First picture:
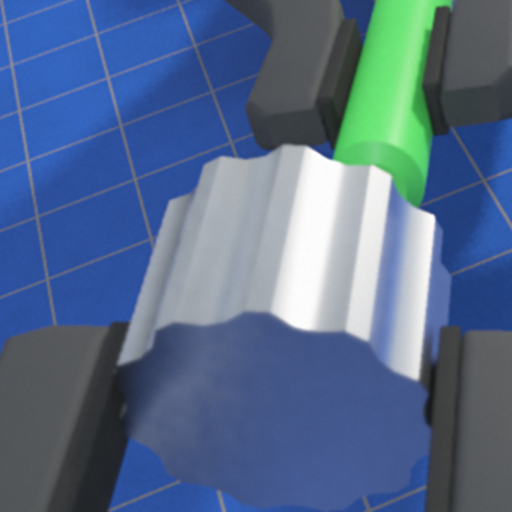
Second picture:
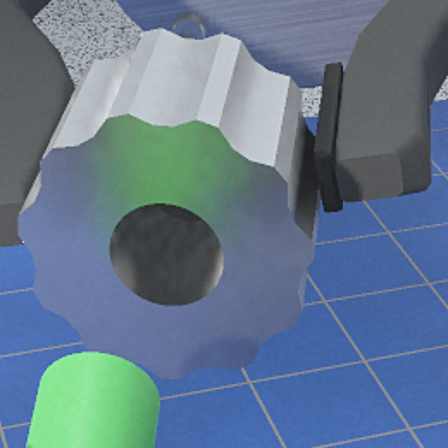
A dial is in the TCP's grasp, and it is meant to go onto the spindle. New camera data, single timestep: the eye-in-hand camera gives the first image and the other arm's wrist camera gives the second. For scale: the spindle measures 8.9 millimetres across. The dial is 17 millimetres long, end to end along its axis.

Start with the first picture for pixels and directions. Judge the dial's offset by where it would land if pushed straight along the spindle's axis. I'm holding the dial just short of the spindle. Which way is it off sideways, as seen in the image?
Left.
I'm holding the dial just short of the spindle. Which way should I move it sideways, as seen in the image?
Right.
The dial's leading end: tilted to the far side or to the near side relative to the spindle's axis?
near side
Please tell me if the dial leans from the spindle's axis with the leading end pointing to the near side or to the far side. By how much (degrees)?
near side, 9.2°
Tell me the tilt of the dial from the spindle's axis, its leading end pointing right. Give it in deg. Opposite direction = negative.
-2.5
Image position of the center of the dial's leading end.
[309, 260]
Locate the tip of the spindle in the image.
[375, 192]
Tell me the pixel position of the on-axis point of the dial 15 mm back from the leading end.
[283, 398]
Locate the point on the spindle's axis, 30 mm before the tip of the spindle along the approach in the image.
[331, 403]
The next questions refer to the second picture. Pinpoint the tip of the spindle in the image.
[102, 382]
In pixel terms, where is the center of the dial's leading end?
[166, 256]
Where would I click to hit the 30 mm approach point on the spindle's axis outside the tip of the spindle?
[143, 149]
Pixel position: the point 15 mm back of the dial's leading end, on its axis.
[190, 172]
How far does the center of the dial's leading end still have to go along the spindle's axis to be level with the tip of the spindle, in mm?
12.9 mm
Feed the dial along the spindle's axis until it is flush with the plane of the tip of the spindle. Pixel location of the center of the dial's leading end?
[150, 366]
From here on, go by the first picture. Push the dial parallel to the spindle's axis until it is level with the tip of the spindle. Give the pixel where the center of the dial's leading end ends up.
[330, 182]
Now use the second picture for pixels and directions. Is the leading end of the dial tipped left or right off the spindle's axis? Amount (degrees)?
left, 4.1°
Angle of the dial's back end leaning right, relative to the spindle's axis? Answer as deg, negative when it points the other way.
4.1
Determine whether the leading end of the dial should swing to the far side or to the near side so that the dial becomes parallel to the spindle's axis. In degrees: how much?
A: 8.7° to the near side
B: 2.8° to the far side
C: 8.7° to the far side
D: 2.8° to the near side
C
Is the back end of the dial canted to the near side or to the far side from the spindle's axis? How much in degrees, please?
far side, 8.7°
